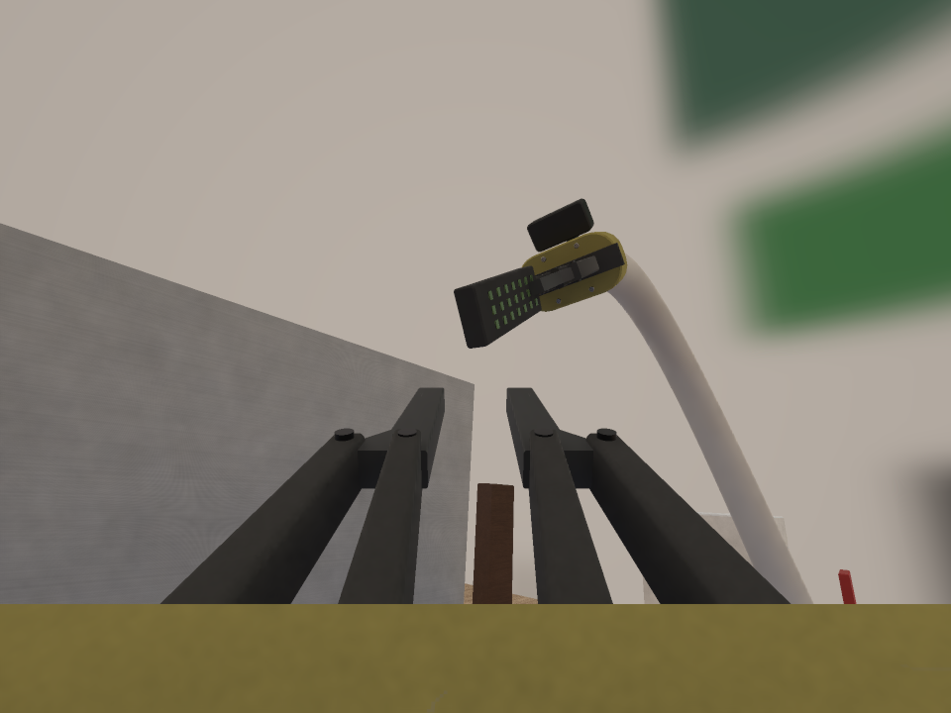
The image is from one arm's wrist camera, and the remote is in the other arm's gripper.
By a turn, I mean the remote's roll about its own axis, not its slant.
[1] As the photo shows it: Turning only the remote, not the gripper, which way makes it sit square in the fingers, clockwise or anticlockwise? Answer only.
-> Anticlockwise

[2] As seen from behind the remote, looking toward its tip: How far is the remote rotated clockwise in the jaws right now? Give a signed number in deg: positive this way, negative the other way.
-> -9

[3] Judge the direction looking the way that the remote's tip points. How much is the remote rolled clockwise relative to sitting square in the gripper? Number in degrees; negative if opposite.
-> -9
